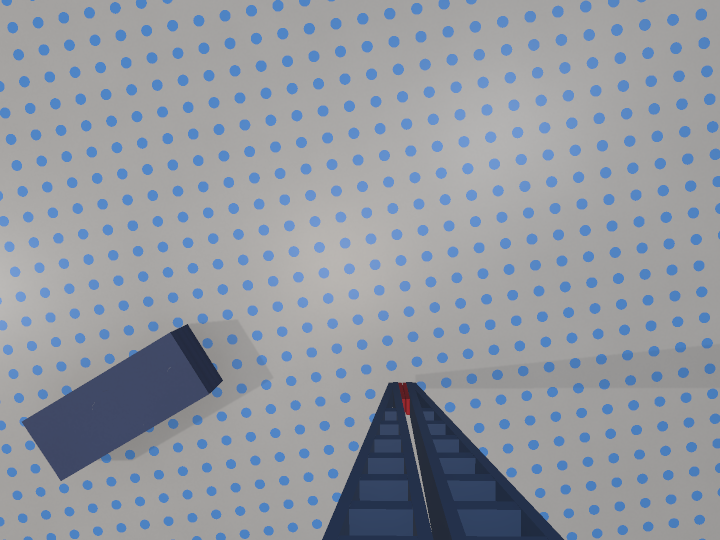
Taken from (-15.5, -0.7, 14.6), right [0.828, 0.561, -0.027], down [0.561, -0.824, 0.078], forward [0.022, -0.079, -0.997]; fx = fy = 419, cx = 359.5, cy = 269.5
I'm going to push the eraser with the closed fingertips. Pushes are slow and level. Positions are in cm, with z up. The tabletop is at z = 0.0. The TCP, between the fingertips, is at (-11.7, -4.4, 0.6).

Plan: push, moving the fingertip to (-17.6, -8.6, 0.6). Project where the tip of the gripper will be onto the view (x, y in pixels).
(192, 391)

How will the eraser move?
It slides along with almost no turn.
